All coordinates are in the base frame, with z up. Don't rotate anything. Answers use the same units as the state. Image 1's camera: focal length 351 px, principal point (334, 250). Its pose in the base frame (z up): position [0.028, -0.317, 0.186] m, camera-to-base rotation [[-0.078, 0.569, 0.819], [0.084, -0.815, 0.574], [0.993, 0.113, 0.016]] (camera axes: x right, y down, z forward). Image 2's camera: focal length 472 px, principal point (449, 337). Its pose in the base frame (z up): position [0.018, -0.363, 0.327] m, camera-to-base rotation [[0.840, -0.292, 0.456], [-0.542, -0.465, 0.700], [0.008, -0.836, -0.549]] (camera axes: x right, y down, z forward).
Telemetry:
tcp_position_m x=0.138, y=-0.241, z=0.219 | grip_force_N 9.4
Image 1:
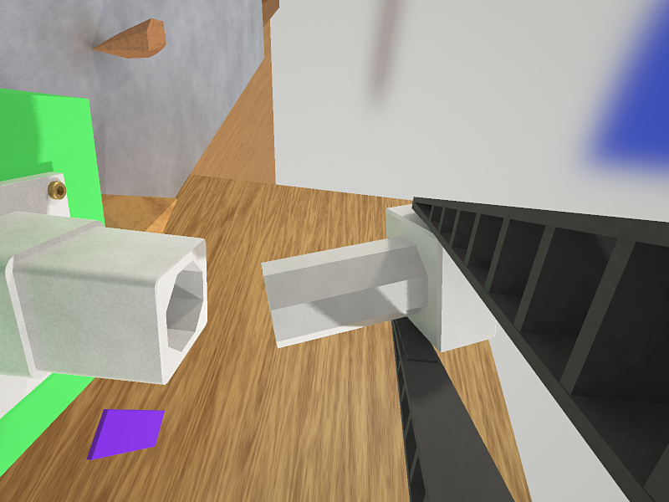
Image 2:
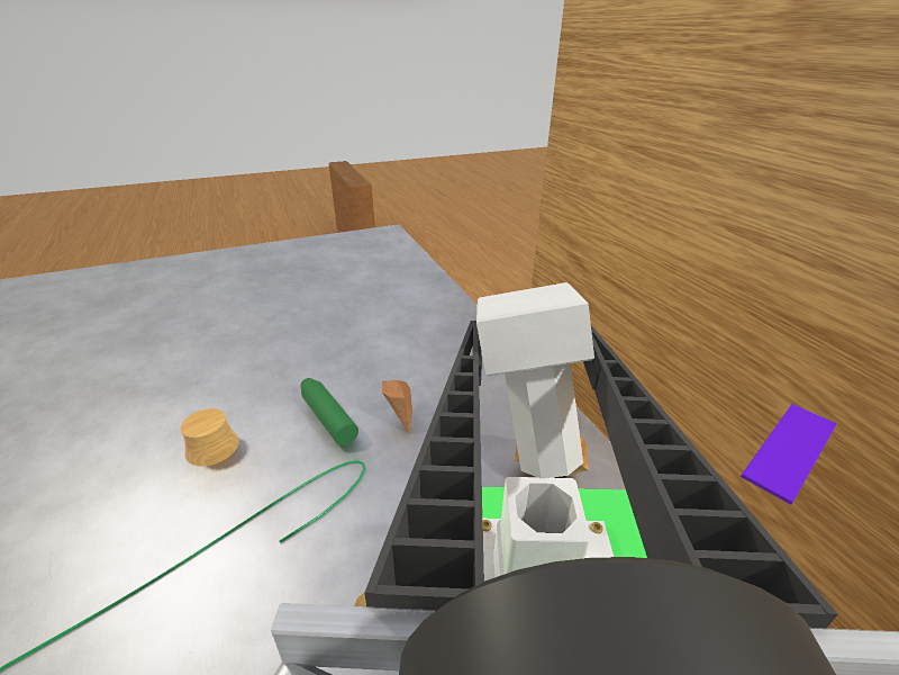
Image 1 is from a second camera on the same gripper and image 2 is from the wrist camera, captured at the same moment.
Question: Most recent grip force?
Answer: 9.4 N

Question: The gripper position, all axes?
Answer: x=0.138, y=-0.241, z=0.219

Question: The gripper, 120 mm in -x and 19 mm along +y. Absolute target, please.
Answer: x=0.018, y=-0.222, z=0.219

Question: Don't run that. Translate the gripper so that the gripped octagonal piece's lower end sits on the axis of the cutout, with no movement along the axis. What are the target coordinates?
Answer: x=0.135, y=-0.246, z=0.219
